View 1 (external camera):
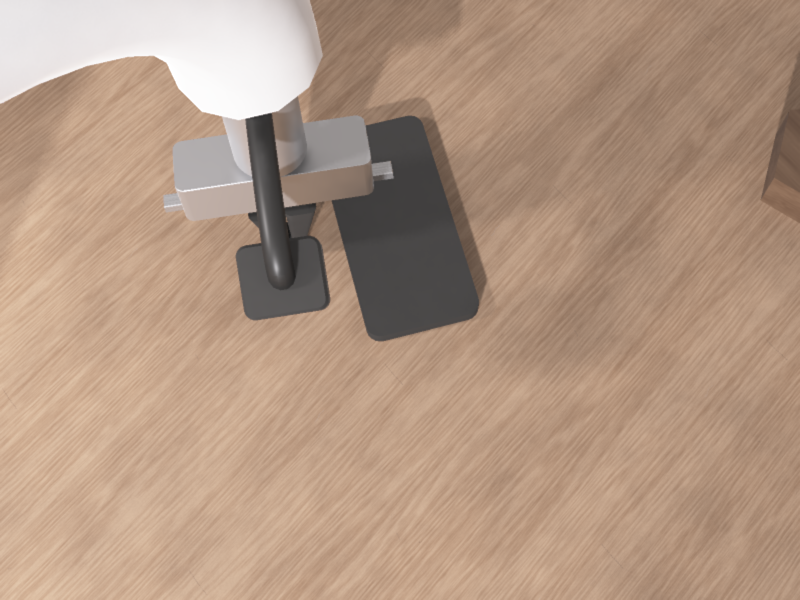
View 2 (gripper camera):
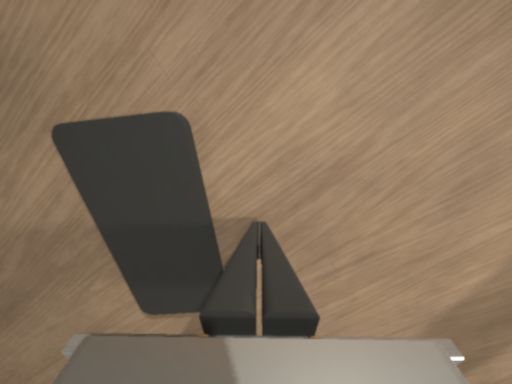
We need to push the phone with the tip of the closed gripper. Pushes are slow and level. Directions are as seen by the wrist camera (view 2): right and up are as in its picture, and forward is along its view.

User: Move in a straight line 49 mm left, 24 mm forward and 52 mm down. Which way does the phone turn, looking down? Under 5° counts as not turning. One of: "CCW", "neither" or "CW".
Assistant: CW

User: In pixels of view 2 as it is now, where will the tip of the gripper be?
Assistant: (196, 289)
